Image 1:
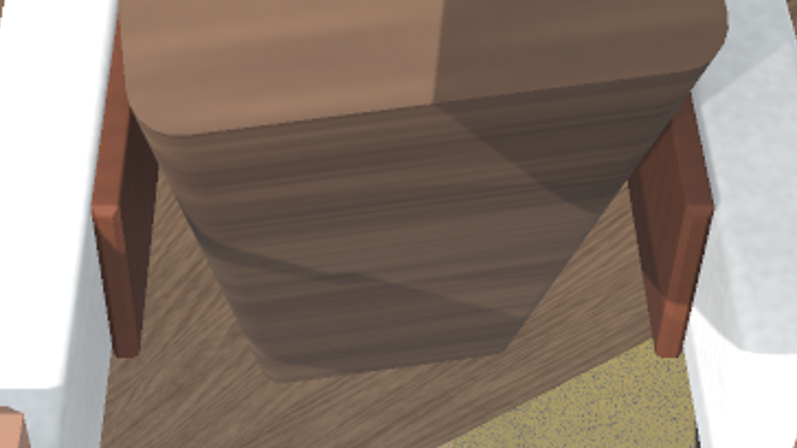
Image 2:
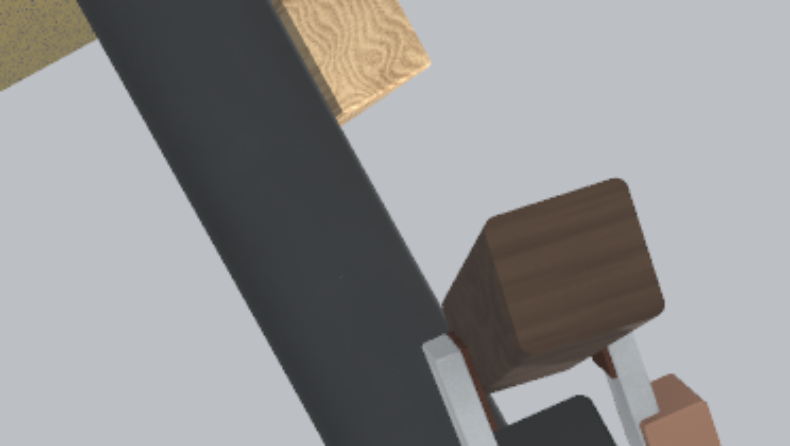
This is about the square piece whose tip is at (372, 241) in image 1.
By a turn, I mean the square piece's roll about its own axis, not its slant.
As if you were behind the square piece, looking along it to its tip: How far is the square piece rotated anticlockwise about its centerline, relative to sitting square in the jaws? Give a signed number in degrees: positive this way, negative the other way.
7
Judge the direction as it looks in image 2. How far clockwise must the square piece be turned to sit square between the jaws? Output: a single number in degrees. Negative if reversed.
-7
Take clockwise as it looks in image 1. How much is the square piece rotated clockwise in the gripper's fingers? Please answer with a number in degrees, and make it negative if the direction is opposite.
-7
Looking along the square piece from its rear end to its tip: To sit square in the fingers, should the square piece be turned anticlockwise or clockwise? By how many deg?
clockwise, 7°
